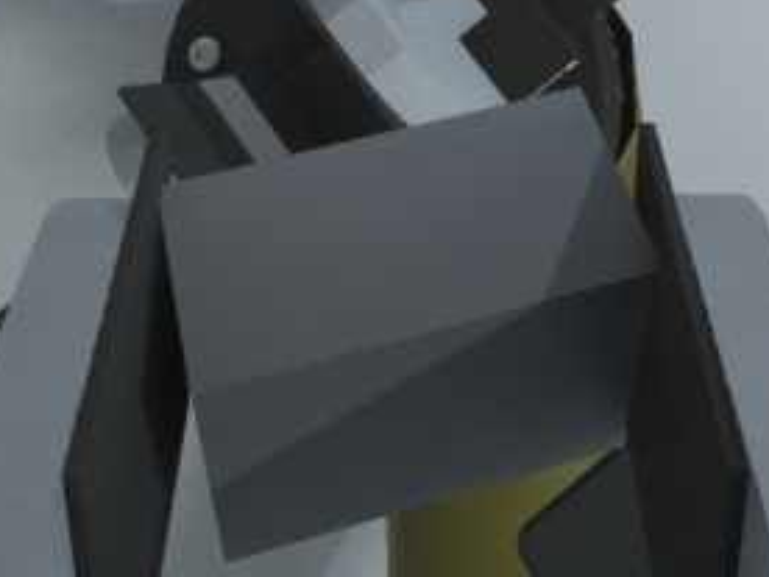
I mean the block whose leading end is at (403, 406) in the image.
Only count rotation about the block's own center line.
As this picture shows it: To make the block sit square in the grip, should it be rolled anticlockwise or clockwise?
Clockwise
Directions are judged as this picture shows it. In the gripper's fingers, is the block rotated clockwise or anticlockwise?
Anticlockwise
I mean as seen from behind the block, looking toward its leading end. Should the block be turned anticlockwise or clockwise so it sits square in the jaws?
Clockwise
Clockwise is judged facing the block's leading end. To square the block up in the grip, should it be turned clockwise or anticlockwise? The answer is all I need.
Anticlockwise
